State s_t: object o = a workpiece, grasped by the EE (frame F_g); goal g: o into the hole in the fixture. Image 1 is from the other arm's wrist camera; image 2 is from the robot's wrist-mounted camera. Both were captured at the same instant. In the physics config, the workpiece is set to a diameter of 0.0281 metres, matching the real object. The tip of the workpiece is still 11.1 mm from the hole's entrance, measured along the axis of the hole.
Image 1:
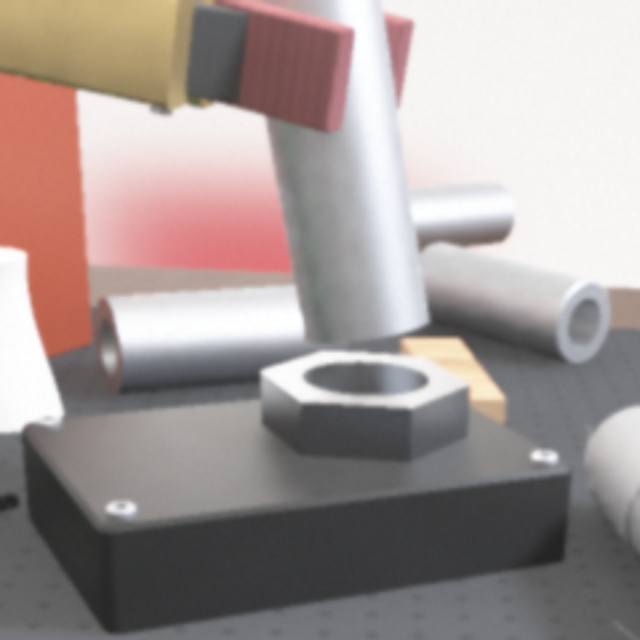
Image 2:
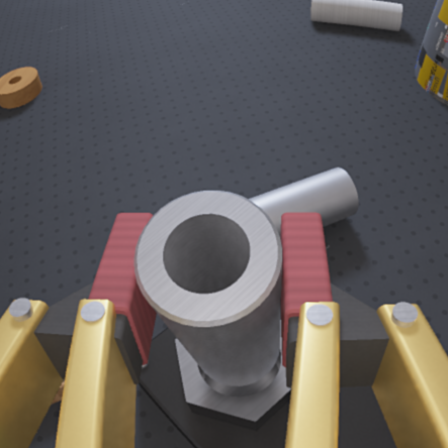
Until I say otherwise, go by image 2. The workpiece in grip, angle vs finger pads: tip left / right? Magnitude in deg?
1° right
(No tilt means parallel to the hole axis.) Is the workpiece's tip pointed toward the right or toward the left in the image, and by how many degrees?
Toward the right, 3°
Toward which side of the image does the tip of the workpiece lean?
Right
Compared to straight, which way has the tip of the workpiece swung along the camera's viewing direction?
Away from the camera
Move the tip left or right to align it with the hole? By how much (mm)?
0.1 mm right
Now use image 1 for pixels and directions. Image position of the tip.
x=366, y=329
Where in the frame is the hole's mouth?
x=365, y=377
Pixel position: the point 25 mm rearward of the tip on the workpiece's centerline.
x=347, y=214
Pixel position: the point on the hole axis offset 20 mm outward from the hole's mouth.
x=367, y=289
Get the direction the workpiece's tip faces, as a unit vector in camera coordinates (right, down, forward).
[0.14, 0.92, 0.37]
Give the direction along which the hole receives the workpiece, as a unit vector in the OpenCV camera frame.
[-0.05, 0.90, 0.44]
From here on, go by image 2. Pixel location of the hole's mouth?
x=239, y=357
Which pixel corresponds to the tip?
x=236, y=343
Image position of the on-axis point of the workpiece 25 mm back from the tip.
x=229, y=322
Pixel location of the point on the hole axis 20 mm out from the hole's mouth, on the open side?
x=235, y=331
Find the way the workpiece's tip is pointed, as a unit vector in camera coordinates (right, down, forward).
[0.03, 0.46, 0.89]
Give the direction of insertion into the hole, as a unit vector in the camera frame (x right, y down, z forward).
[0.01, 0.63, 0.78]
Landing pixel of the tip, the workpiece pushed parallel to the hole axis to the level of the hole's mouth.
x=238, y=357
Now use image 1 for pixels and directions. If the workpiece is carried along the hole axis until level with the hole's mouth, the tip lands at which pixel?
x=365, y=377
